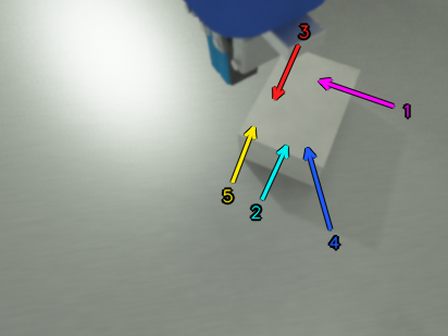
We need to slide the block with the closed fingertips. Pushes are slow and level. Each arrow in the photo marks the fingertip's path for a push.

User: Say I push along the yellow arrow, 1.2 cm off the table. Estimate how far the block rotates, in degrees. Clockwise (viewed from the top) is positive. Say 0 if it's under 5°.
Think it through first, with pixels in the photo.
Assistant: The push goes from (232, 181) to (253, 128).
In the photo, it goes mostly up.
The center of mass is at (300, 113).
The push's line passes left of the center of mass.
Pushing up, left of the center of mass, turns it clockwise.
Answer: 27
